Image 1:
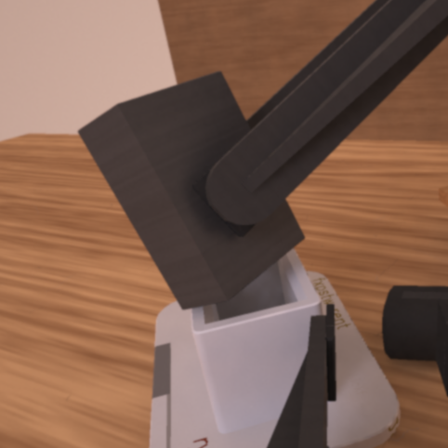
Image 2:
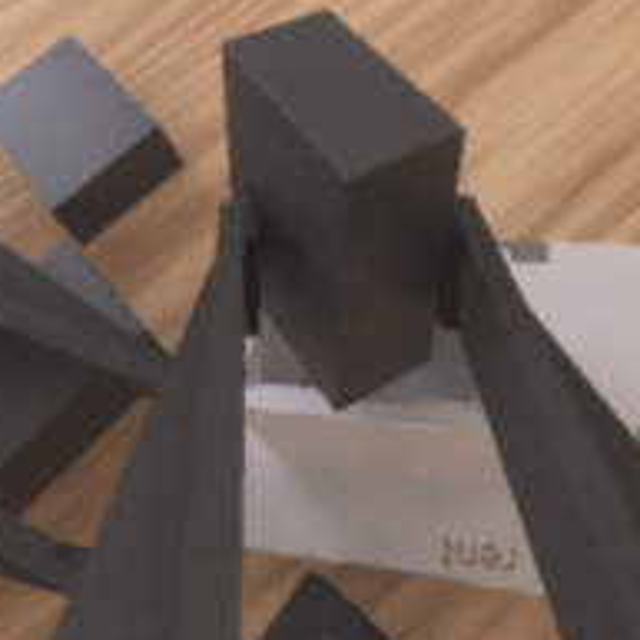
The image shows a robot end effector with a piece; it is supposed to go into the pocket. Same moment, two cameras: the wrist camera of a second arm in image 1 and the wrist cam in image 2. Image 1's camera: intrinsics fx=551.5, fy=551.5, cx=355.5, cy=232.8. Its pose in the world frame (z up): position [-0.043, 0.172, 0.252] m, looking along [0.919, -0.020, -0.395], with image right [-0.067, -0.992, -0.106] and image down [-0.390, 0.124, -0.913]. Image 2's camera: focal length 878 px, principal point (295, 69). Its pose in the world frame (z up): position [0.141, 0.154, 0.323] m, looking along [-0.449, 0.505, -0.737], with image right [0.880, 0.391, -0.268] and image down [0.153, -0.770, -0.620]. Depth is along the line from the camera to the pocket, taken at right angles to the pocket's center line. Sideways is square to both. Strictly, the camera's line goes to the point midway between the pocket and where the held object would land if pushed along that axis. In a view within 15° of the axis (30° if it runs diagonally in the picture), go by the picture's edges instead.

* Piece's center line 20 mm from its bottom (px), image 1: (210, 204)
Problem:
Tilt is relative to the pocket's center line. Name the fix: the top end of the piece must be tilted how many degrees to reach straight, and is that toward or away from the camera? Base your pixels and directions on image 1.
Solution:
12 degrees toward the camera
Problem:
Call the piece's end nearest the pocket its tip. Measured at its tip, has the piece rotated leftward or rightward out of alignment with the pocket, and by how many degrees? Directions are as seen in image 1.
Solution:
Rightward, 16°
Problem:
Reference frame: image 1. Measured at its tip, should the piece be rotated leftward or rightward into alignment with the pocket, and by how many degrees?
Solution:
Leftward, 16°
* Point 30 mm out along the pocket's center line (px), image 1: (225, 171)
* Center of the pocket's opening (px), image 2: (368, 325)
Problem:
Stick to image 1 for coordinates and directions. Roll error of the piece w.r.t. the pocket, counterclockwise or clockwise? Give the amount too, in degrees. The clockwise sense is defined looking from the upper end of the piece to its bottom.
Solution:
47° clockwise
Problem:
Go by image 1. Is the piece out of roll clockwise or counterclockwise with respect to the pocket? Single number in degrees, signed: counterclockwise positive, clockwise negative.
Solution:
-47
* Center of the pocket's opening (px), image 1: (247, 276)
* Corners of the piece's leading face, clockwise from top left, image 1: (182, 310), (262, 250), (305, 238), (228, 301)
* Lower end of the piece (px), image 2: (327, 313)
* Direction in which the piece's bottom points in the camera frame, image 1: [0.42, 0.88, 0.24]
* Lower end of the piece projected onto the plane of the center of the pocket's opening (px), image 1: (250, 286)
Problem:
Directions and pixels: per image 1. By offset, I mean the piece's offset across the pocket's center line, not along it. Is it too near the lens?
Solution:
Yes
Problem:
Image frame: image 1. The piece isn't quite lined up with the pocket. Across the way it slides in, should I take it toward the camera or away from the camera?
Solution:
away
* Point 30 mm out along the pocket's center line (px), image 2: (324, 240)
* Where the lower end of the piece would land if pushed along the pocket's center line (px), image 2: (333, 323)
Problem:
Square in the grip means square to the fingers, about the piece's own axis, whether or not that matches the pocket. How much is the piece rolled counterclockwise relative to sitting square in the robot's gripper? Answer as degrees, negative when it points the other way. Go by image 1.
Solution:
28
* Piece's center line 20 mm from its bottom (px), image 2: (330, 230)
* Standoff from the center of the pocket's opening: 4.1 mm
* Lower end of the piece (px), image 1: (247, 272)
